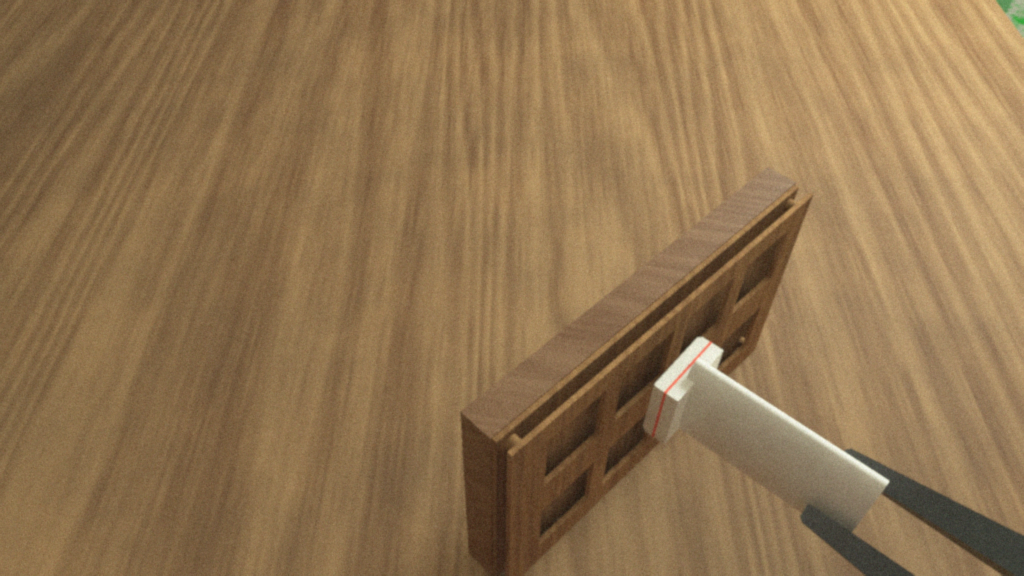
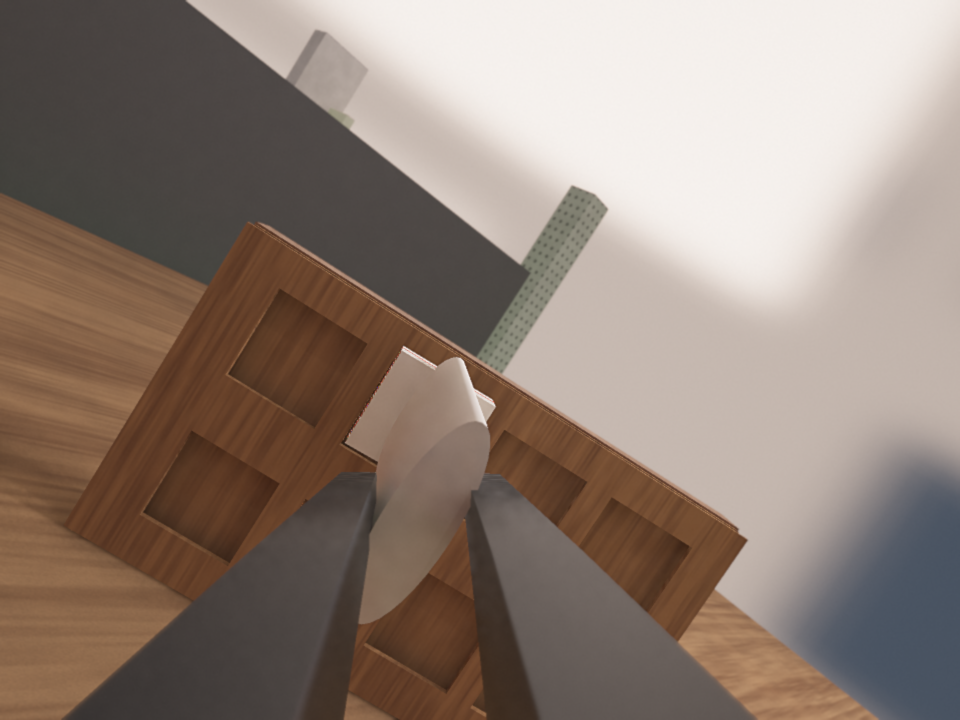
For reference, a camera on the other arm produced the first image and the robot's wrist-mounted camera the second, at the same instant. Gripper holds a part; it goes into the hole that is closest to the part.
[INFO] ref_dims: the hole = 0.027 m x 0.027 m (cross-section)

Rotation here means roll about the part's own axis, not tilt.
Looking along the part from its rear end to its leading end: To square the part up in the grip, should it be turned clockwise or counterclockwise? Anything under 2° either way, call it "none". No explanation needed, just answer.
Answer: counterclockwise
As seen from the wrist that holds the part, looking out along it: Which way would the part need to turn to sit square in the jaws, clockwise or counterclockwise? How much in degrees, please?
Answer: counterclockwise, 29.9°
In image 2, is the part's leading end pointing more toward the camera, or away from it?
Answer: away
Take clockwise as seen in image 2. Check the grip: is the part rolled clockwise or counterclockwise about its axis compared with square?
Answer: clockwise
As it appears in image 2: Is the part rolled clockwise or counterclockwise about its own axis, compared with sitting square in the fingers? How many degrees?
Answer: clockwise, 29.9°
